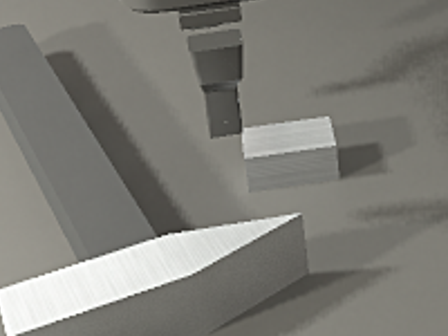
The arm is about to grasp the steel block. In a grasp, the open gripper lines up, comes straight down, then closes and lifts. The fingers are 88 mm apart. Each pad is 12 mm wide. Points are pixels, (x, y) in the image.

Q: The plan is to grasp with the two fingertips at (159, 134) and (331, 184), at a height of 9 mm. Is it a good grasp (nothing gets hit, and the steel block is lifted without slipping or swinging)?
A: No.
